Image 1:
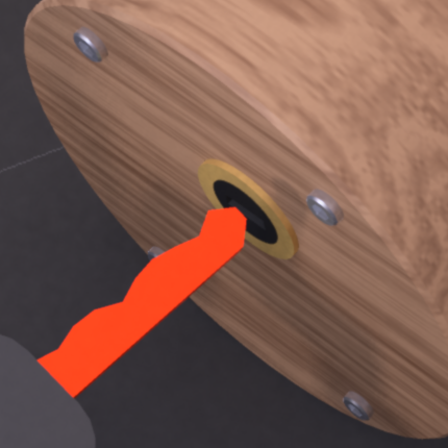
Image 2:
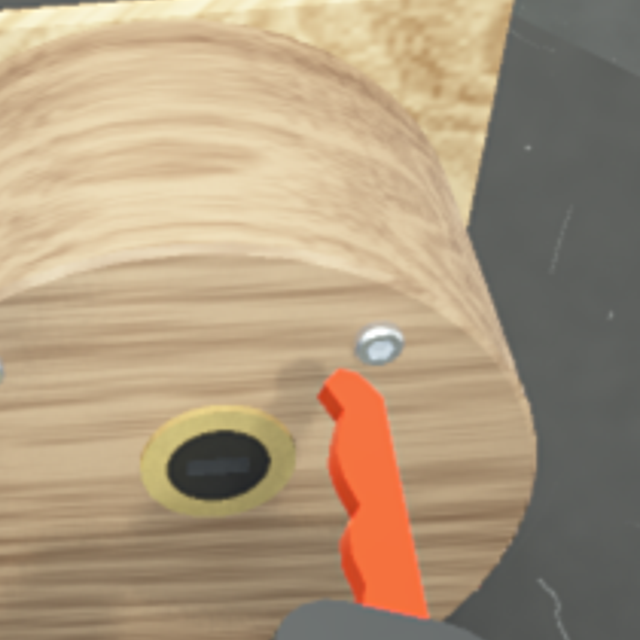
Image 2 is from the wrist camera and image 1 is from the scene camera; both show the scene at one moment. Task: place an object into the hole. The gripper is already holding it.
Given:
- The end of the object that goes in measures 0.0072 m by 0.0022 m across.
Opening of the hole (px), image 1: (245, 212)
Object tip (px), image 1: (239, 215)
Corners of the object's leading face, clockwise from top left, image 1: (235, 207), (246, 218), (243, 223), (232, 212)
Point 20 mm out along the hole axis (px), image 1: (153, 303)
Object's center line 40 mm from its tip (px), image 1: (12, 414)
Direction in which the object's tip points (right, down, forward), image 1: [0.65, -0.62, 0.43]
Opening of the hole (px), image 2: (218, 466)
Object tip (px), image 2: (344, 378)
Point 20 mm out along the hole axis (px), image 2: (236, 591)
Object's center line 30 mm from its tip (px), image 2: (382, 593)
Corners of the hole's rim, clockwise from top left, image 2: (187, 461), (249, 456), (248, 471), (187, 475)
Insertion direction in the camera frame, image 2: [-0.02, -0.77, 0.64]
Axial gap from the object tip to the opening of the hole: 0.97 cm
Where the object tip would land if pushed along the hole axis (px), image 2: (329, 318)
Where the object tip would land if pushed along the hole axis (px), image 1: (287, 168)

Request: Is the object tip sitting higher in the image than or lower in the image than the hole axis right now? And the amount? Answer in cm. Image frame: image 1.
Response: Higher, 0.03 cm

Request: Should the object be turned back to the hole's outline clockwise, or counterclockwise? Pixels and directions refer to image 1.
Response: counterclockwise

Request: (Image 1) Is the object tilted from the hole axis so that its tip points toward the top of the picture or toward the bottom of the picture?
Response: Down

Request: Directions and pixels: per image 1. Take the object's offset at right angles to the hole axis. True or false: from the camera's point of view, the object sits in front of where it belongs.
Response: True

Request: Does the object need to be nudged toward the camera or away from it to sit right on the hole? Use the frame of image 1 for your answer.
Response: Away from it

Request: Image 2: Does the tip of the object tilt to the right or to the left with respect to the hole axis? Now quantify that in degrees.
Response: Right, 2°

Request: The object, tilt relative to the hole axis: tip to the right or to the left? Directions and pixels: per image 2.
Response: Right
